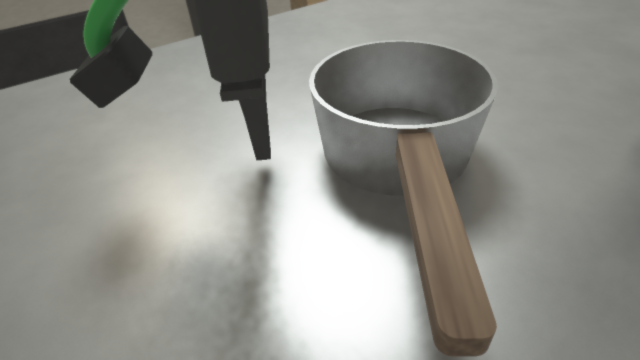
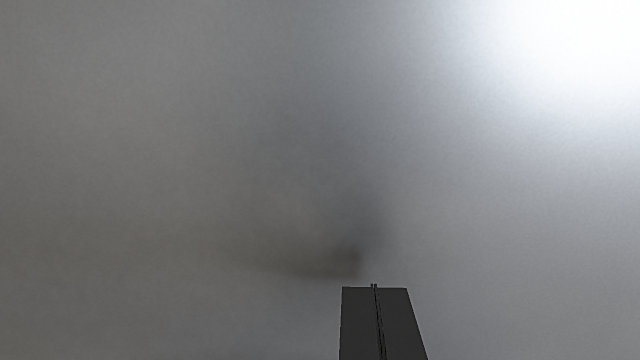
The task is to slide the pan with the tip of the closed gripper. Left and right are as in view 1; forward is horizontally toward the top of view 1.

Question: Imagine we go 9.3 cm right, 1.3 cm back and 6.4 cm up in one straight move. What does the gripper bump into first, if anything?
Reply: The pan
